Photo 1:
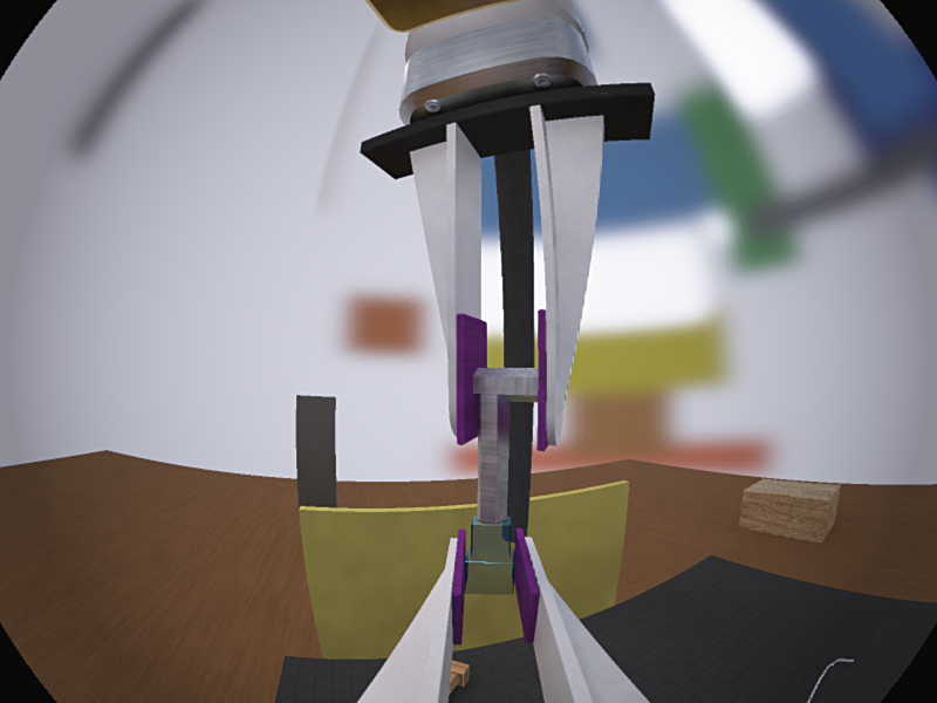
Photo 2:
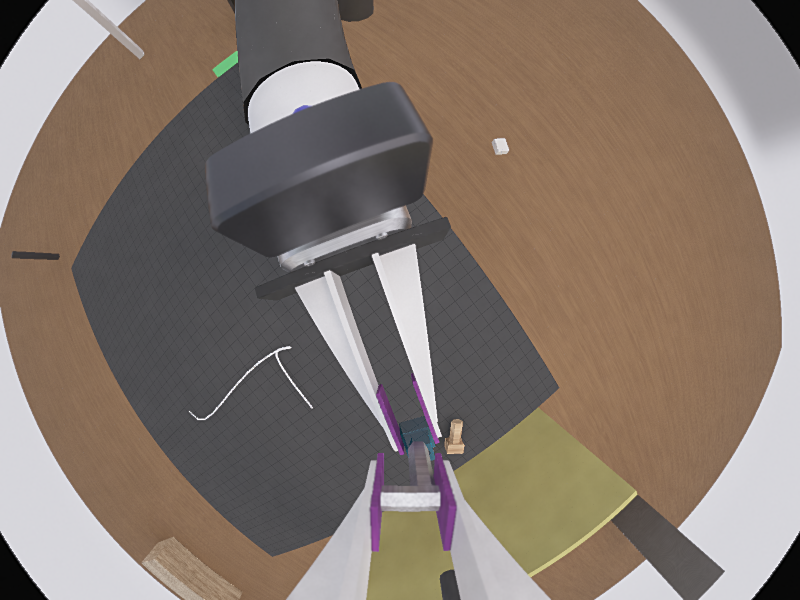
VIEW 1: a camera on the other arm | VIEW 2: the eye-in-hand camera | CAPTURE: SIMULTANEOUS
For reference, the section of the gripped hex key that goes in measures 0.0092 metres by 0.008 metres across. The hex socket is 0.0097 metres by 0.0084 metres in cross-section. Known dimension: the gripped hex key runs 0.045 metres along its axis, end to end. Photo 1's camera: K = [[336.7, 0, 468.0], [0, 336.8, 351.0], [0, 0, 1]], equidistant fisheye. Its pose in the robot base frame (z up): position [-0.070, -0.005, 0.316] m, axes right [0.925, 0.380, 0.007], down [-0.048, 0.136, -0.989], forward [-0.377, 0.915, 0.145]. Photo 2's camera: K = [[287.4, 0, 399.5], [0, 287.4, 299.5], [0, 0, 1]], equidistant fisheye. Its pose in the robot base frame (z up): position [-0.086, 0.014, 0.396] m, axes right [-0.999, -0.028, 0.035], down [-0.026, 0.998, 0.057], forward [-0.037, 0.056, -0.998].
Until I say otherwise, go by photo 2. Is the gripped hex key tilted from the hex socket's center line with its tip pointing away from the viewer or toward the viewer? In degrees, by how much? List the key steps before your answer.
Tip at (417,448)
30 mm back along its center line: (422,482)
If it were straight, that would be at (426,492)
The difference has a component of 10.0 px toward the viewer
At about 1.78 px/mm, that's 10.0 / 1.78 = 5.6 mm
Its tail end leans asin(5.6 / 30) = 11° that way, so its tip points away from the viewer
Answer: 11° away
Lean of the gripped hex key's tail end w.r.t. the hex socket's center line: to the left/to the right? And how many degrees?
1° left
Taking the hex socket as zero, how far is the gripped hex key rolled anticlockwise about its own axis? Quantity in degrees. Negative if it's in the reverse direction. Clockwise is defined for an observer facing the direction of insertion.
-18
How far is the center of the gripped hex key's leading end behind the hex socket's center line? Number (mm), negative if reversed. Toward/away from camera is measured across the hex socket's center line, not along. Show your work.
Photo 2: tip at (417,448), hex socket at (420,454)
Photo 1: tip at (491,518), hex socket at (491,520)
Let g be the gap along the axis, d the offset away from photo 2's camera, and s the offset to the right in photo 2
s ≈ -0.8 mm
In photo 2 it looks -3.3 mm out along the axis: 0.62 g + 0.78 d = -3.3
In photo 1 it looks 0.6 mm out along the axis: 0.96 g + 0.28 d + 0.03 s = 0.6
Solving: g = 2.5 mm, d = -6.2 mm
Answer: -6.2
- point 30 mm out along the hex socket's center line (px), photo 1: (492,428)
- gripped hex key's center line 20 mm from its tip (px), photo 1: (493,456)
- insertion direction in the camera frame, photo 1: [-0.01, 0.98, -0.21]
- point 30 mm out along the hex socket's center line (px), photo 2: (429,498)
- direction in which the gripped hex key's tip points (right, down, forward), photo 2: [0.00, 0.06, 1.00]
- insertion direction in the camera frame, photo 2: [-0.05, -0.12, 0.99]
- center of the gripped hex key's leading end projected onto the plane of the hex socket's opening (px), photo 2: (417,445)
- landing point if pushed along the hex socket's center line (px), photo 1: (491,526)
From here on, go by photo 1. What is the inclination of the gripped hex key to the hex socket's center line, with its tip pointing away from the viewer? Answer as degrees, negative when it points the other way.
+11
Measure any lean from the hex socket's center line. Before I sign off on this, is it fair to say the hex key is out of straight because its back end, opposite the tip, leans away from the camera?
No
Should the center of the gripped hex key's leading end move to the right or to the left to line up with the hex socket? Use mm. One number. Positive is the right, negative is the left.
-0.1
